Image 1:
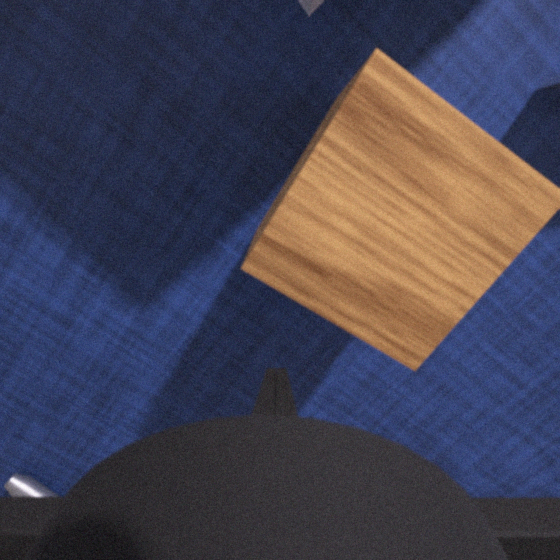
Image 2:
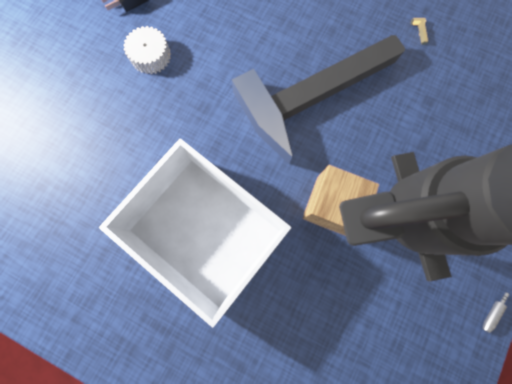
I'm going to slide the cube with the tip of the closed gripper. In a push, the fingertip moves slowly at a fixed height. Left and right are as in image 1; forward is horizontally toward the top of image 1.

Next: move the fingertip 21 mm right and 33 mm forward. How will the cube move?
It slides along with almost no turn.

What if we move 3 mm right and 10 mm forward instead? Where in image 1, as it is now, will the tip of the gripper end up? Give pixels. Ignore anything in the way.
(286, 343)

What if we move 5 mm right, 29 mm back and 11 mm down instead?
(292, 425)
